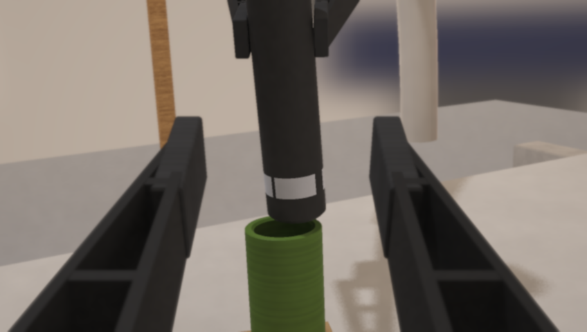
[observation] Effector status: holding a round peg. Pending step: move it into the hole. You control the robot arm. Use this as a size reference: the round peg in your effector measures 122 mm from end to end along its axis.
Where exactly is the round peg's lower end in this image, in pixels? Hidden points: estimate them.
(297, 213)

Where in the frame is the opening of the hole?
(283, 226)

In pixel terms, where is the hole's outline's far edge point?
(283, 216)

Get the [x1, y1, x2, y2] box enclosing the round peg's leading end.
[271, 203, 322, 223]

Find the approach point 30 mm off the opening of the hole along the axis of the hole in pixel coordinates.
(280, 169)

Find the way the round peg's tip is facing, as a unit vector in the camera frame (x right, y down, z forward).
[0.08, 0.95, 0.31]

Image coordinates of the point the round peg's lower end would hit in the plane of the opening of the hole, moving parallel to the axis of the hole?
(297, 224)

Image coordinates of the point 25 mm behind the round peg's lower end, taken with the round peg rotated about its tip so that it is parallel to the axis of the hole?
(295, 165)

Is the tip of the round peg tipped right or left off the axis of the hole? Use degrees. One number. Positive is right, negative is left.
2

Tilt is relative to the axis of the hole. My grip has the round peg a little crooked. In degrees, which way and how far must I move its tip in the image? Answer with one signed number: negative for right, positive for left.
2°

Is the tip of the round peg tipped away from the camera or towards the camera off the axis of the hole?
Away

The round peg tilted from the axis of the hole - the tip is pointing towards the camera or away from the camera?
Away

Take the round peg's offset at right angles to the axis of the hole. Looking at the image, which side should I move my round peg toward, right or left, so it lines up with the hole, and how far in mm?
Left, 7.4 mm

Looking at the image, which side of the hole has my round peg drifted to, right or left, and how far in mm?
Right, 7.4 mm
